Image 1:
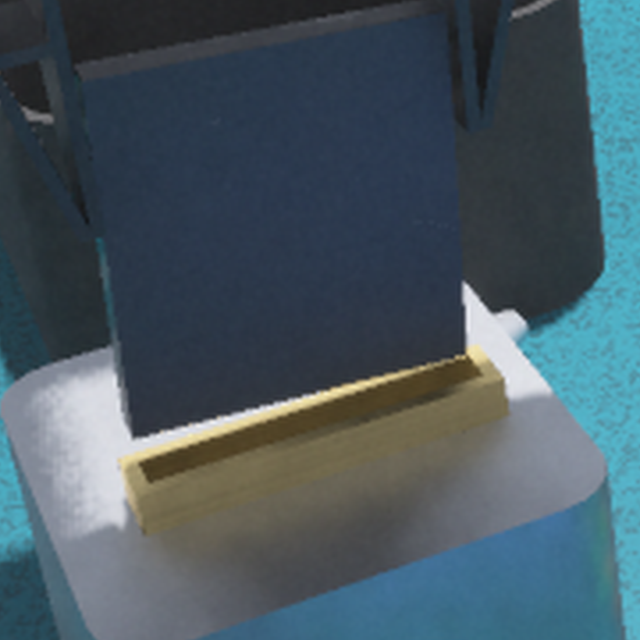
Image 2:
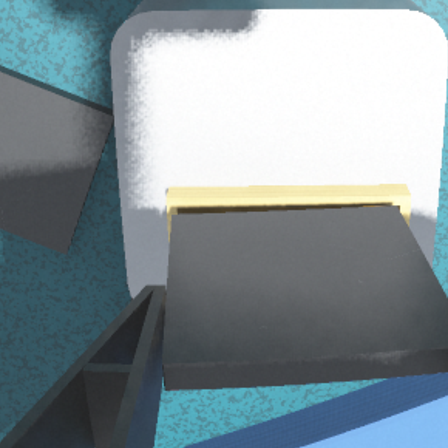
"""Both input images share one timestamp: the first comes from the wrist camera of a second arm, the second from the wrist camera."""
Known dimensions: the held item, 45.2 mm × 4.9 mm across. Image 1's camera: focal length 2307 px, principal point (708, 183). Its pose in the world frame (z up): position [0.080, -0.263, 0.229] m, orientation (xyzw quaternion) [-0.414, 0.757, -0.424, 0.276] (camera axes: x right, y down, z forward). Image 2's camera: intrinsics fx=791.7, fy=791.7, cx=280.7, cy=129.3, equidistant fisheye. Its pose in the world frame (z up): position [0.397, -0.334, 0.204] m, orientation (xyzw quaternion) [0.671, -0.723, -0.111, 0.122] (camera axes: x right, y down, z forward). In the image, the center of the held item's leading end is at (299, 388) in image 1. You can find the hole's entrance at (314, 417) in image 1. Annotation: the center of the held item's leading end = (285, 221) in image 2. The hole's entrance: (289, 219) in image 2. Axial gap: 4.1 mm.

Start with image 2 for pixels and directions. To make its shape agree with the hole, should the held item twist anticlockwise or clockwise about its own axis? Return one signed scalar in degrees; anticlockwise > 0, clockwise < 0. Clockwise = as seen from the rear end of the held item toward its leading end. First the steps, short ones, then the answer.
Across its leading end, its midline runs from (172, 225) to (396, 216)
Matched to the hole, that would run from (172, 225) to (396, 216)
So it's rolled about 0°
Answer: 0

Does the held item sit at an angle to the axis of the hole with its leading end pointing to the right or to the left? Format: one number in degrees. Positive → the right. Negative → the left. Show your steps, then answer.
Leading end at (285, 221)
50 mm back along its center line: (320, 369)
If it were straight, that would be at (296, 369)
The difference has a component of 23.9 px to the right
At about 6.95 px/mm, that's 23.9 / 6.95 = 3.4 mm
Its rear end leans asin(3.4 / 50) = 4° that way, so its leading end points to the left
Answer: -4

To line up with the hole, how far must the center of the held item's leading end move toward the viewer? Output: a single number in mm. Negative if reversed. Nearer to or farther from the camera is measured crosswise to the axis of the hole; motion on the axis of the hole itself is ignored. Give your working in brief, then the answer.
Image 2: leading end at (285, 221), hole at (289, 219)
Image 1: leading end at (299, 388), hole at (314, 417)
Let g be the gap along the axis, d the offset away from image 2's camera, and s the offset to the right in image 2
s ≈ -0.8 mm
In image 2 it looks 0.3 mm out along the axis: 0.43 g + 0.9 d = 0.3
In image 1 it looks 4.1 mm out along the axis: 0.83 g - 0.53 d + 0.16 s = 4.1
Solving: g = 4.1 mm, d = -1.6 mm
Answer: -1.6
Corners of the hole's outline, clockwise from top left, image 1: (137, 461), (469, 355), (484, 375), (148, 483)
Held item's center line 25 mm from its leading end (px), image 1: (282, 220)
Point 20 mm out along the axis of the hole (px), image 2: (293, 266)
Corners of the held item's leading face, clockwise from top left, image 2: (171, 214), (396, 205), (395, 226), (172, 236)
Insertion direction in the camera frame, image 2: [-0.03, -0.32, 0.95]
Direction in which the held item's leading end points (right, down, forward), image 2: [-0.10, -0.32, 0.94]
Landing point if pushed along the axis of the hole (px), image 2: (285, 212)
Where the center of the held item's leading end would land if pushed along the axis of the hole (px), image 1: (304, 413)
